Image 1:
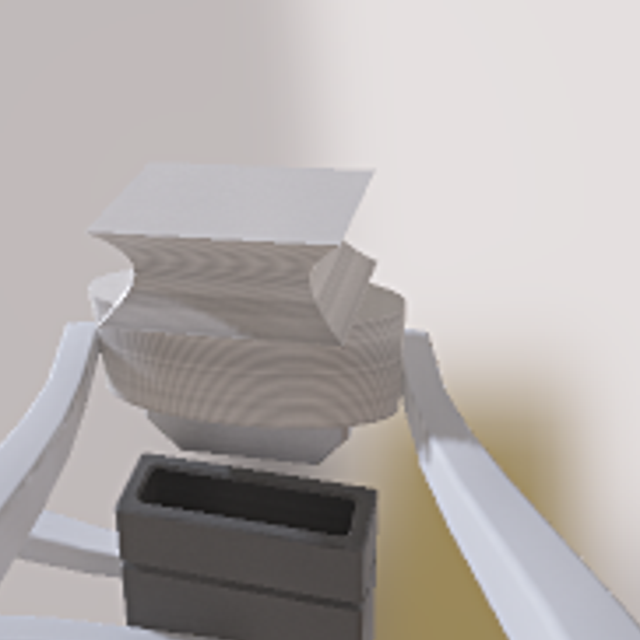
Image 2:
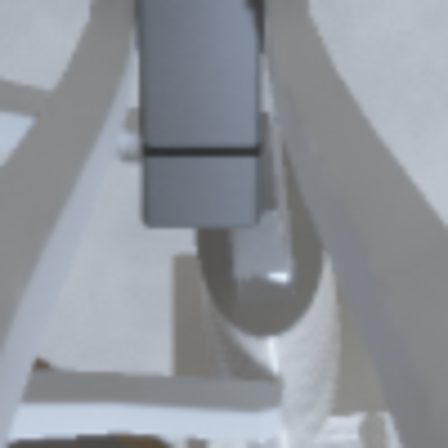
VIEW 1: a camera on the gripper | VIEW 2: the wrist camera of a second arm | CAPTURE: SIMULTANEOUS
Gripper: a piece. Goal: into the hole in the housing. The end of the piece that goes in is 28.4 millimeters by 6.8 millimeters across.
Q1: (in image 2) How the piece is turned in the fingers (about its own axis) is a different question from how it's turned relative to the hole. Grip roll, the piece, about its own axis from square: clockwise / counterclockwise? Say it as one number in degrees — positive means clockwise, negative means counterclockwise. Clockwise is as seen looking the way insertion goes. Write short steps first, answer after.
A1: Across its leading end, its midline runs from (231, 162) to (272, 158)
Square in the fingers, that would run from (232, 159) to (272, 161)
So it's rolled about 15° clockwise
Final answer: 15
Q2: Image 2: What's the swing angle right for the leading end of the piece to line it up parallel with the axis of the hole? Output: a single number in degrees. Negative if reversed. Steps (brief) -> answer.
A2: Leading end at (252, 160)
30 mm back along its center line: (277, 367)
If it were straight, that would be at (250, 357)
The difference has a component of 27.2 px right
At about 8.18 px/mm, that's 27.2 / 8.18 = 3.3 mm
Its rear end leans asin(3.3 / 30) = 6° that way, so its leading end points left
Final answer: 6
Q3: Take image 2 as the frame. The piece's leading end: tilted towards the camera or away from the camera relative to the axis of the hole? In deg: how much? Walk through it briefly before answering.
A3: Leading end at (252, 160)
30 mm back along its center line: (277, 367)
If it were straight, that would be at (250, 357)
The difference has a component of 11.0 px towards the camera
At about 6.05 px/mm, that's 11.0 / 6.05 = 1.8 mm
Its rear end leans asin(1.8 / 30) = 3° that way, so its leading end points away from the camera
Final answer: Away, 3°
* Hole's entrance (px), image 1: (246, 498)
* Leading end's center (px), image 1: (252, 448)
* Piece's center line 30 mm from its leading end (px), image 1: (239, 251)
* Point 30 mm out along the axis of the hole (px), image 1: (240, 315)
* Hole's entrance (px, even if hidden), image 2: (200, 130)
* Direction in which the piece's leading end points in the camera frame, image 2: [-0.12, -0.92, -0.37]
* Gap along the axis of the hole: 3.8 mm
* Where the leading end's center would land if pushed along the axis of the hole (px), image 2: (252, 133)
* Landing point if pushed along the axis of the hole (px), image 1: (253, 469)
